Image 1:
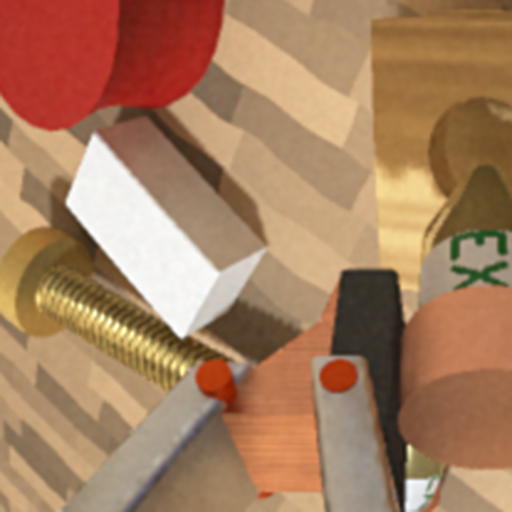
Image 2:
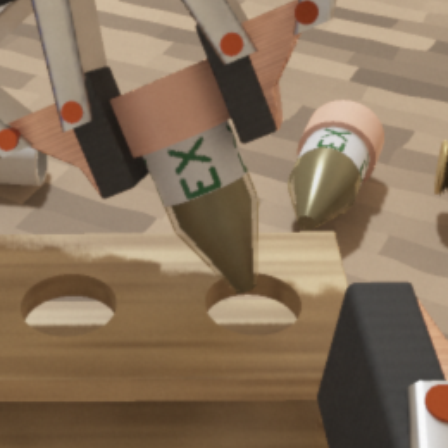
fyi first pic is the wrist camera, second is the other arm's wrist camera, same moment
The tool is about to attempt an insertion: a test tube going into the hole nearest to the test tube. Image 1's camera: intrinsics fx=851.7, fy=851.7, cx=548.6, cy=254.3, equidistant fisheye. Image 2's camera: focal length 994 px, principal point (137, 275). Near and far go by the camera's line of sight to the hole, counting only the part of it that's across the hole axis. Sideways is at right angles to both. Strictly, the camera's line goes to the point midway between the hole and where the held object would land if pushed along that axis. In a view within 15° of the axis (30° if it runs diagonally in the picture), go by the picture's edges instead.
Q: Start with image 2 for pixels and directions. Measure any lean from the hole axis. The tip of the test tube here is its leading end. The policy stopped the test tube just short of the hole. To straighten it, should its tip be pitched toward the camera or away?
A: Its tip should be pitched away from the camera.
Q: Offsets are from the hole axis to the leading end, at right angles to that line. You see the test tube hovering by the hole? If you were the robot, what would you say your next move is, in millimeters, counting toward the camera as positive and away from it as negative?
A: +1.1 mm
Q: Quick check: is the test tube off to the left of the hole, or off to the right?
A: It's off to the left.
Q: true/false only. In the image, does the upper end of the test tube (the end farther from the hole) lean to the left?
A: true
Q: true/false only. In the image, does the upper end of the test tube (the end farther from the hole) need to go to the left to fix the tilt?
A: false
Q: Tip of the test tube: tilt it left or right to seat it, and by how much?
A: Left by 25°
